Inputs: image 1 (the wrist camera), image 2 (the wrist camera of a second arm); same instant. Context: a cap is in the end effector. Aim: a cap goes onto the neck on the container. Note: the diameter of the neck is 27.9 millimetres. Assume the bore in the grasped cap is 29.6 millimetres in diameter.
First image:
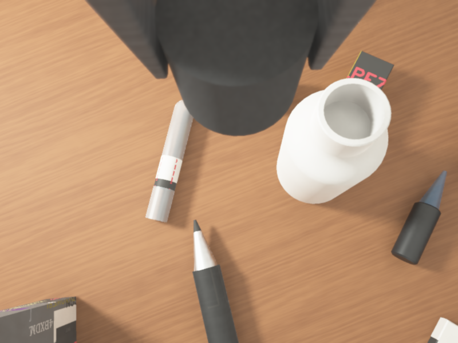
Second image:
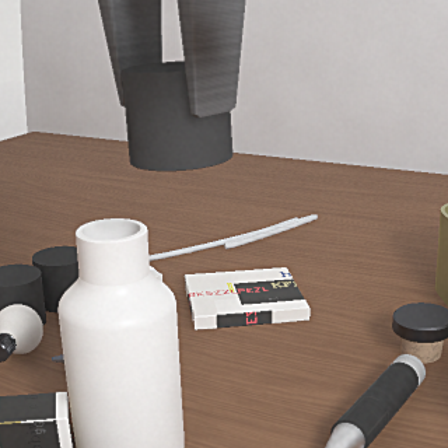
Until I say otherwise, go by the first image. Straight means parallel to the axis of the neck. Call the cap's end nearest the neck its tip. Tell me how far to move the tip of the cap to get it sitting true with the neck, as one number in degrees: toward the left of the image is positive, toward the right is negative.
-2°

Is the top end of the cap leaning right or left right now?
Right

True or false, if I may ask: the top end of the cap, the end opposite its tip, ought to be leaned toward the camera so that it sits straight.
True

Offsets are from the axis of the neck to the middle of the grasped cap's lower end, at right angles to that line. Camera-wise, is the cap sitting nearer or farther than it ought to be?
nearer

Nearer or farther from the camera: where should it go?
farther
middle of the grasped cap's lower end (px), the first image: [237, 81]
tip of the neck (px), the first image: [353, 111]
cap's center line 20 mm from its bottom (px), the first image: [236, 41]
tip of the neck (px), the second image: [111, 229]
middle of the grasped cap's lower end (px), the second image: [181, 158]
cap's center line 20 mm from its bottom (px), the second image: [177, 99]
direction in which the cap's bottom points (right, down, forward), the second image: [0.05, 0.98, 0.21]
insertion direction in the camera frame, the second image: [0.01, 0.97, 0.22]
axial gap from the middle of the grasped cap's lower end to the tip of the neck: 35 mm
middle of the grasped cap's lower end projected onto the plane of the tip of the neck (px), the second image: [185, 257]
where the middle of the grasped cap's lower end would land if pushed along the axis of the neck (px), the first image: [242, 122]

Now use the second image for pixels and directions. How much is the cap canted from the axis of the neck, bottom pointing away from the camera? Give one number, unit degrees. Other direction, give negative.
-1
